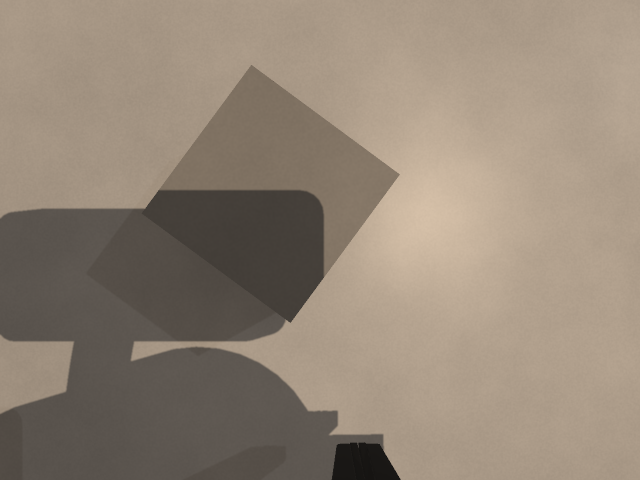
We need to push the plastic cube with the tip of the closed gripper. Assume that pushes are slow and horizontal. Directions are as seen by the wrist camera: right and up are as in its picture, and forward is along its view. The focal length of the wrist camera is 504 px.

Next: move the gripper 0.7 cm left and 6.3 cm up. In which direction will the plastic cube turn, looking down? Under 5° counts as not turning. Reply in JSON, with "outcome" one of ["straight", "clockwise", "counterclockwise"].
{"outcome": "counterclockwise"}

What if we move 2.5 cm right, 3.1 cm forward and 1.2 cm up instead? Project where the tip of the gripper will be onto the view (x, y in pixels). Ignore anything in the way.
(430, 371)
